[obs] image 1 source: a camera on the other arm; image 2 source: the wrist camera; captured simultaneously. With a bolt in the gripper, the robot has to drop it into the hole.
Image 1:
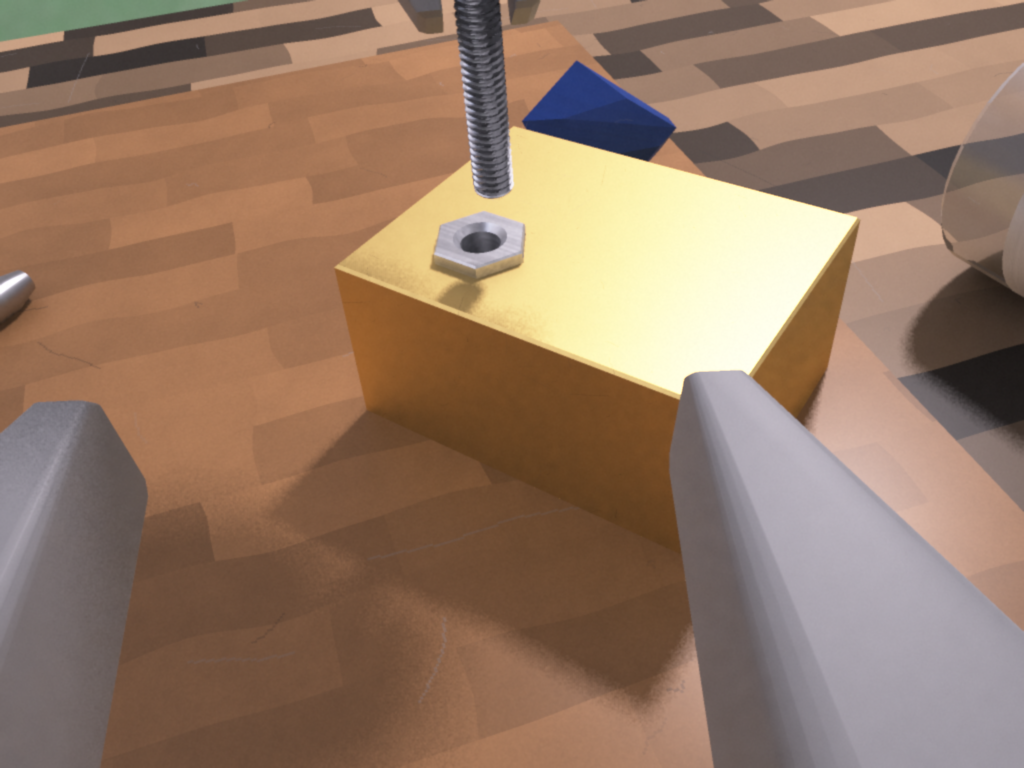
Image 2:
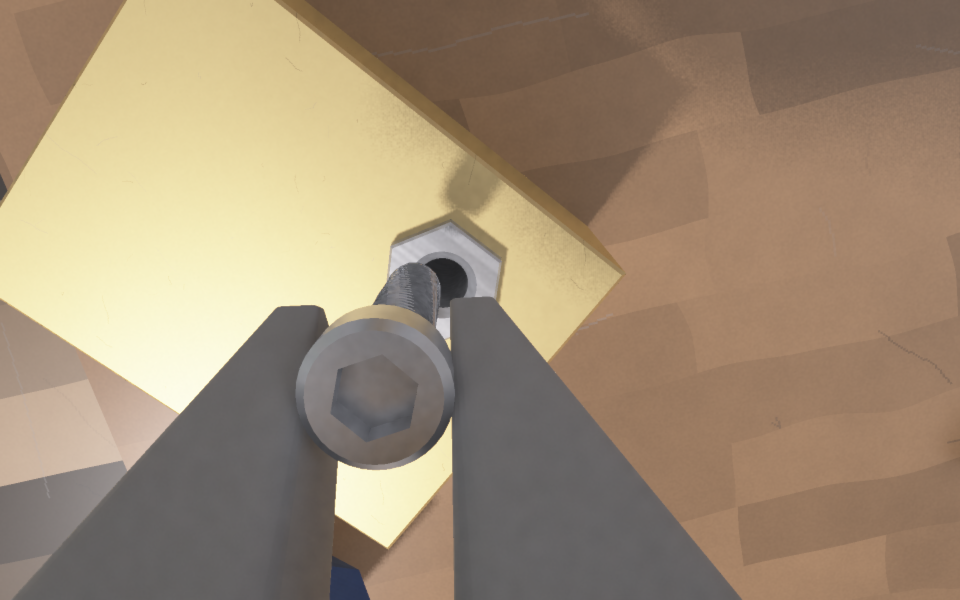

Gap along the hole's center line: 13.4 mm
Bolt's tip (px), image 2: x=414, y=289
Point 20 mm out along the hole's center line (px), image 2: x=437, y=324
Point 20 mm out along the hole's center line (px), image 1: x=471, y=151
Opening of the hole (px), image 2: x=442, y=285
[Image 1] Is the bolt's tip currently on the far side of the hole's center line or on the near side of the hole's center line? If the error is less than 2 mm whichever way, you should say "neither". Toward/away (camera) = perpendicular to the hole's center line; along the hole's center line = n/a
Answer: Near side
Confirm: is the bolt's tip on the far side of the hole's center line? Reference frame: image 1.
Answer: No
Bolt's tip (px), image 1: x=493, y=187
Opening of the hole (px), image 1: x=479, y=237
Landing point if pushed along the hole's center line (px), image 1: x=498, y=244
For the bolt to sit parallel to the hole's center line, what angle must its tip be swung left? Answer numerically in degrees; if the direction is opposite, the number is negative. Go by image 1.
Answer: +0.4
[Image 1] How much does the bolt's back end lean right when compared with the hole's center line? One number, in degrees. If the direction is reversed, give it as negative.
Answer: -0.4
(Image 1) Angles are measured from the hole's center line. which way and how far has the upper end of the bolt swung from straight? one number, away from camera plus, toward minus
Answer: -6.4°
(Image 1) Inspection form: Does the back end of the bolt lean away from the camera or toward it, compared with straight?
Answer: The back end leans 6.4° toward the camera.
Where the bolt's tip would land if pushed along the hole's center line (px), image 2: x=419, y=266
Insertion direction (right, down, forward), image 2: [-0.02, -0.29, 0.96]
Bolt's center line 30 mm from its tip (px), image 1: x=480, y=47
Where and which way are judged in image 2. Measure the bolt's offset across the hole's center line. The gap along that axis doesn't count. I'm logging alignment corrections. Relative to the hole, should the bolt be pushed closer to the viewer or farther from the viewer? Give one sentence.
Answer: It should be pushed farther from the viewer.
